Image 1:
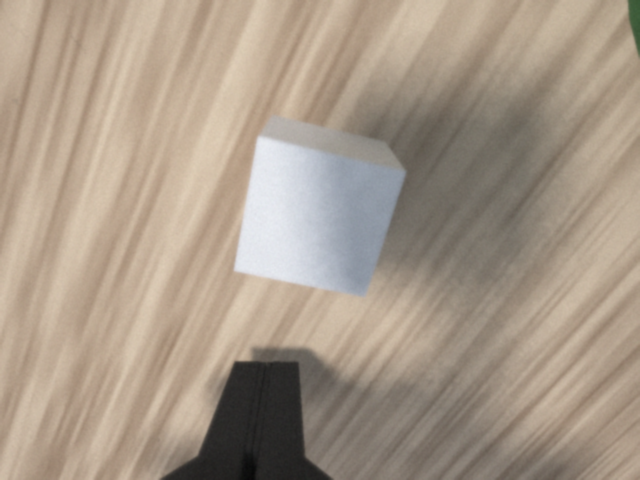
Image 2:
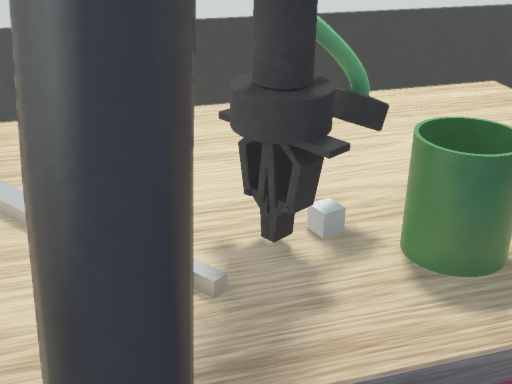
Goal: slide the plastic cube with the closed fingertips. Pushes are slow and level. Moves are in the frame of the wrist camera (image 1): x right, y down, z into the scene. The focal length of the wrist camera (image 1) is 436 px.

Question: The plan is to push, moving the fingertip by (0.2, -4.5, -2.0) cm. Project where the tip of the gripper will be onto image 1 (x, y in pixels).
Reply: (268, 190)

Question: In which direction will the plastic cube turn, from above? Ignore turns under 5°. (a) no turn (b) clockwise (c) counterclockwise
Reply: b

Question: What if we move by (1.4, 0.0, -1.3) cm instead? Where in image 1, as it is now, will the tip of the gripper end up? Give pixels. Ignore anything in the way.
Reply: (331, 425)

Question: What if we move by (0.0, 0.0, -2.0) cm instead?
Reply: (254, 442)

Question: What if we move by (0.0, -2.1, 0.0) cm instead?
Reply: (268, 306)
